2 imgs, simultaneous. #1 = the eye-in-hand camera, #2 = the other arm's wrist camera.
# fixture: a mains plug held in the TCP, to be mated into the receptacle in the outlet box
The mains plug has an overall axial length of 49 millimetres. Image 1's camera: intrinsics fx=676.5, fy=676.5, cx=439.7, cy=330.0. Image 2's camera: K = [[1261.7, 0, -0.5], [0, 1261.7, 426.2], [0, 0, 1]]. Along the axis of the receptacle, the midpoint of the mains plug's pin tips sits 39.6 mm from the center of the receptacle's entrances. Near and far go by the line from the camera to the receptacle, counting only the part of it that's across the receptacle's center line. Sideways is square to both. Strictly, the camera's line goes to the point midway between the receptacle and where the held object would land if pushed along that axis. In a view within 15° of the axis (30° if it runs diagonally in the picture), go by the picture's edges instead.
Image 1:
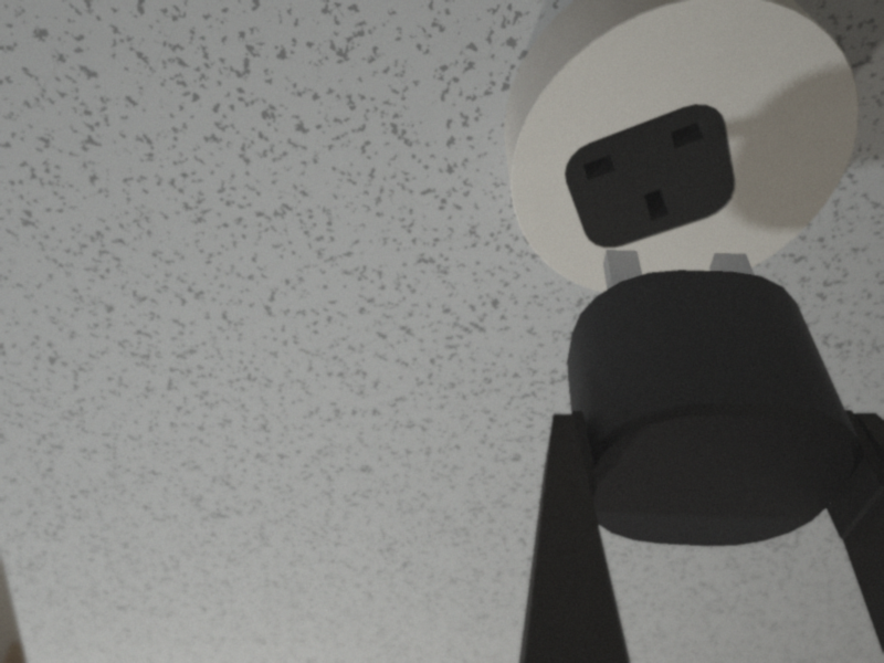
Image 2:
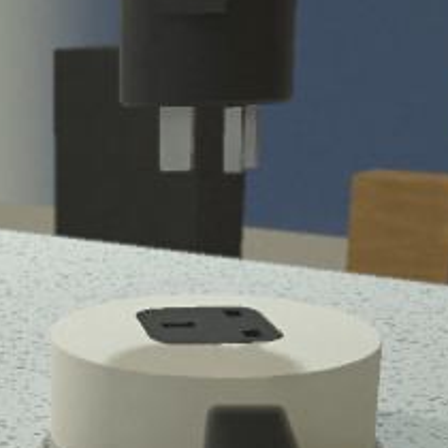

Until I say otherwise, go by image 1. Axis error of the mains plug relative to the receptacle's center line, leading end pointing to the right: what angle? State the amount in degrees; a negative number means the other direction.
3.6
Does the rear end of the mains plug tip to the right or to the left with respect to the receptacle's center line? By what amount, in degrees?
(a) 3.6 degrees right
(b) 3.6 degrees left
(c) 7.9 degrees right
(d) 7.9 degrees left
b
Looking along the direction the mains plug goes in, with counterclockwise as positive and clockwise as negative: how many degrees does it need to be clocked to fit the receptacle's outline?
23.5°
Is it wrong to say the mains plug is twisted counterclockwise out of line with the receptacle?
Yes
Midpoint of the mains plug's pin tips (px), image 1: (662, 291)
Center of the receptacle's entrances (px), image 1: (650, 182)
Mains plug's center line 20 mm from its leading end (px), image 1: (679, 359)
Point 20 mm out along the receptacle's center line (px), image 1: (669, 227)
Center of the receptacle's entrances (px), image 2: (207, 324)
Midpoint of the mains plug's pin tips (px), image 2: (205, 169)
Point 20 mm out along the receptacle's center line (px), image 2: (209, 249)
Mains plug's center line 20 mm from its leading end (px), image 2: (206, 89)
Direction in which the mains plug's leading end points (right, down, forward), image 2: [0.02, 0.96, 0.26]
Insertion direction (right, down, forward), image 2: [0.02, 0.95, 0.32]
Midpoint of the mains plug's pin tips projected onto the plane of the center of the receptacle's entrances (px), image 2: (200, 318)
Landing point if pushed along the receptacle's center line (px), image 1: (627, 192)
